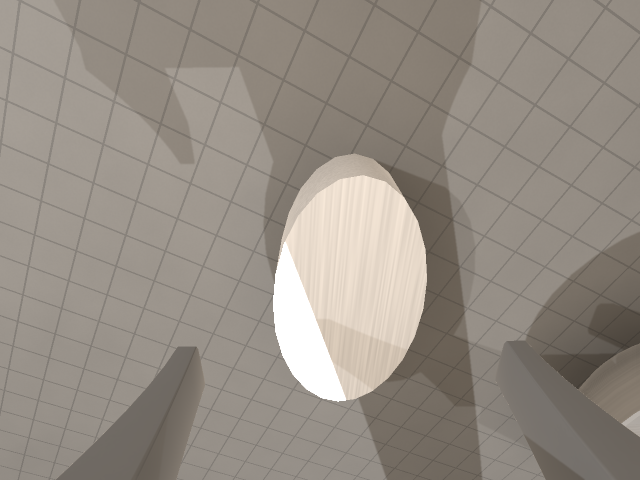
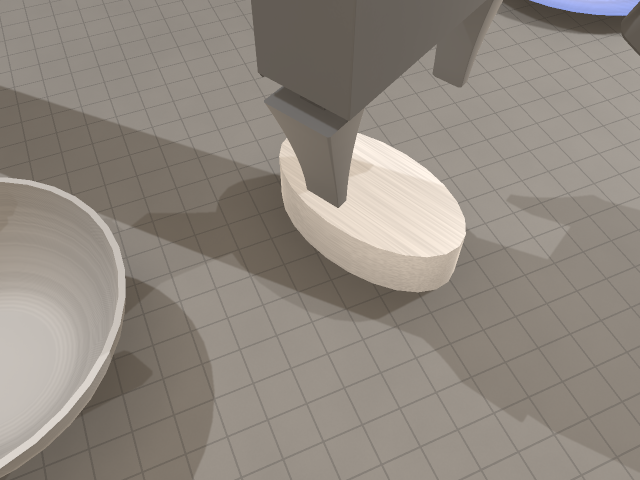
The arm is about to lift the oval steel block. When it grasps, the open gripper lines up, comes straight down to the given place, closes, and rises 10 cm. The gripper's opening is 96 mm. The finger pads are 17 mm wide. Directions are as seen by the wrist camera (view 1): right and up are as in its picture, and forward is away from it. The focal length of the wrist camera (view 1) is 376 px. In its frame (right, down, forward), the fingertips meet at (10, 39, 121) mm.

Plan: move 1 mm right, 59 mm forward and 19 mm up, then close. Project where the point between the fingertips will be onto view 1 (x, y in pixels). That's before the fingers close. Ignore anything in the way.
(343, 282)

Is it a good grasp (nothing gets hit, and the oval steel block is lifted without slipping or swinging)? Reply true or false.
true

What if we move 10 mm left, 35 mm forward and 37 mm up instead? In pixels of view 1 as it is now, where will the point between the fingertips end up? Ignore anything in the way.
(321, 245)

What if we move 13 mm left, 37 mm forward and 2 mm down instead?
(312, 337)

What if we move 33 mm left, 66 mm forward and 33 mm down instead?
(274, 385)

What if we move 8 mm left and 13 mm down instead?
(326, 401)

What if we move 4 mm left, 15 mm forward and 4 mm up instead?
(335, 338)

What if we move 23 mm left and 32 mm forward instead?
(288, 337)

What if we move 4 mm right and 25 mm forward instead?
(357, 341)

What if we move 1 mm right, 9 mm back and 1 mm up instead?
(355, 369)
